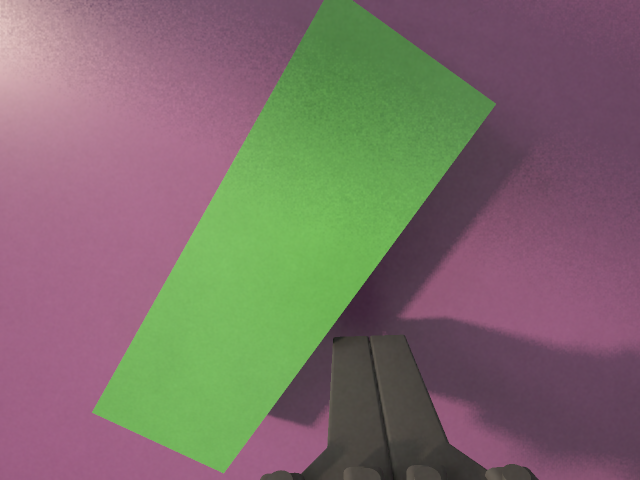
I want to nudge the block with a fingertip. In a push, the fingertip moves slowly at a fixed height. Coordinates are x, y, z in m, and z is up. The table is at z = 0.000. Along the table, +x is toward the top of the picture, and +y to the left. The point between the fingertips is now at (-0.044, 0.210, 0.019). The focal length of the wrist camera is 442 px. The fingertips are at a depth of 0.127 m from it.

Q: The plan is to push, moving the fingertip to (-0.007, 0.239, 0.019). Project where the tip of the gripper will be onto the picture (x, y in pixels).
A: (263, 252)

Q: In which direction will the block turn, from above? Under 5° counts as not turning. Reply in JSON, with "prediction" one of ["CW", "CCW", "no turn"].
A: {"prediction": "no turn"}
